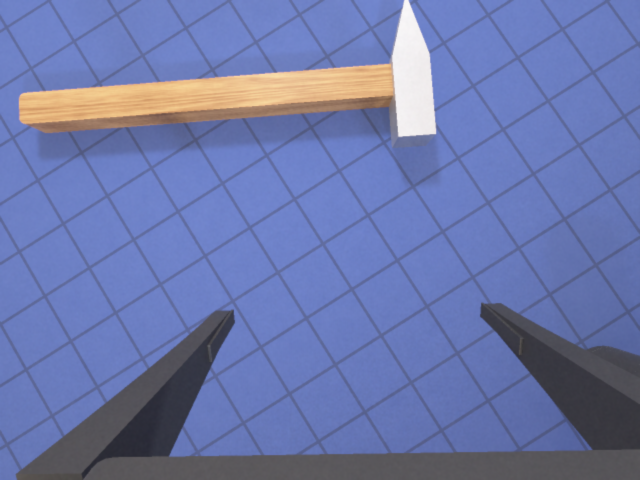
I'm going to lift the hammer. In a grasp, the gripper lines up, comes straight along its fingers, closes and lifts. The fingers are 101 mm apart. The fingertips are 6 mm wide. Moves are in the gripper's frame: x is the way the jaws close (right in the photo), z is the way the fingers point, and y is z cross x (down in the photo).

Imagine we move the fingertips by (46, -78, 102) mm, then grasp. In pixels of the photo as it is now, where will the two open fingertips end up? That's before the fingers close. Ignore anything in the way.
(335, 136) and (492, 130)

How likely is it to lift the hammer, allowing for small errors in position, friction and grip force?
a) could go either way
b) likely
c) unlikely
b

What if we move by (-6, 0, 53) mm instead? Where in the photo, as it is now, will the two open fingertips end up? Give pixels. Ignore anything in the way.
(248, 276) and (428, 271)

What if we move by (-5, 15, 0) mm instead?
(227, 350) and (466, 344)
